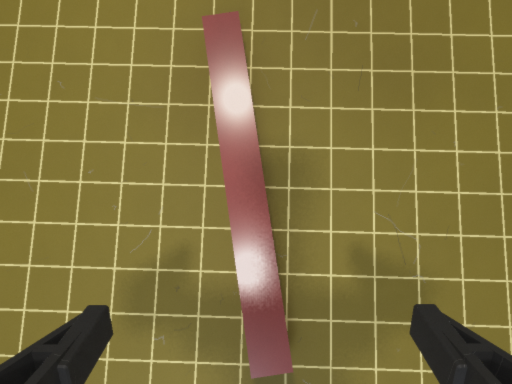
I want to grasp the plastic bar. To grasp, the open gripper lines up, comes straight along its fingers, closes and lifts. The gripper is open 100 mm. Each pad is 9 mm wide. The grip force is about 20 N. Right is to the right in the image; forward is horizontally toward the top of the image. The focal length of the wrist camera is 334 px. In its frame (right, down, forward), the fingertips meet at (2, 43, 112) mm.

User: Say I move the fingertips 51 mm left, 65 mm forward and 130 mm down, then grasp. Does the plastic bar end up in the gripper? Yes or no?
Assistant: No

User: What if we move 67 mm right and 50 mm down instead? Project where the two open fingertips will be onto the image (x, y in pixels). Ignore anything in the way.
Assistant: (294, 294) and (503, 293)

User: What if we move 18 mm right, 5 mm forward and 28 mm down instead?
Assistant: (183, 292) and (423, 291)
